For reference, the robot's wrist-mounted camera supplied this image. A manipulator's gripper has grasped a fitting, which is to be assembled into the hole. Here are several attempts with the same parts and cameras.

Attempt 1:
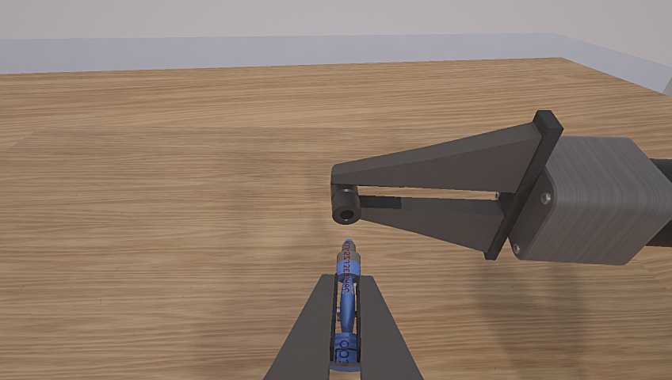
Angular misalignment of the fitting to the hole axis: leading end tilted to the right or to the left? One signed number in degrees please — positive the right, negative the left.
6
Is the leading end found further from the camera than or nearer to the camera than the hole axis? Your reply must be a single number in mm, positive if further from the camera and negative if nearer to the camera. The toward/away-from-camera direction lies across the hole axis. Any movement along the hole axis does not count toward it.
3.9
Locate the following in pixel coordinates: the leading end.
(348, 240)
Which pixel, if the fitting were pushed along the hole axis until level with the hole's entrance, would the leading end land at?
(346, 220)

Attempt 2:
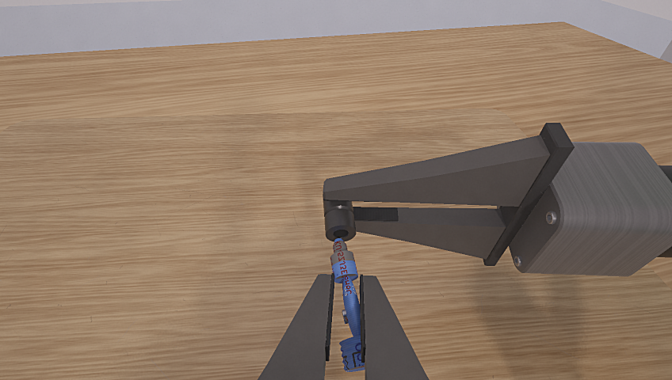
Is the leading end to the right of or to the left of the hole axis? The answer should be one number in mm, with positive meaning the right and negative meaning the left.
-1.4
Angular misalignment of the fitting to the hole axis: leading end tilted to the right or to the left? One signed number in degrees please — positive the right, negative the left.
-5
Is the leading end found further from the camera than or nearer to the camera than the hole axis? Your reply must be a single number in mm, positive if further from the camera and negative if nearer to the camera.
2.3
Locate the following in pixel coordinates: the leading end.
(338, 239)
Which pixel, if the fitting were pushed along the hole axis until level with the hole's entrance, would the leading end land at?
(338, 237)
